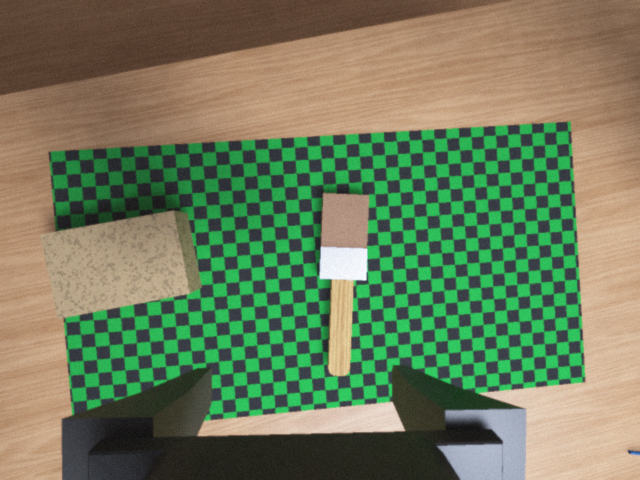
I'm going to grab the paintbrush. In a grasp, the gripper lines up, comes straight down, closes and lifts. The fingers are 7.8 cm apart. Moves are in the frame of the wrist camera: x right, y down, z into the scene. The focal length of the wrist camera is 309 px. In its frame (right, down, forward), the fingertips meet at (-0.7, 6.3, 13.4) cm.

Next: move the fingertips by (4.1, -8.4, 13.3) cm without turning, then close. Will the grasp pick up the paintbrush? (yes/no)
yes
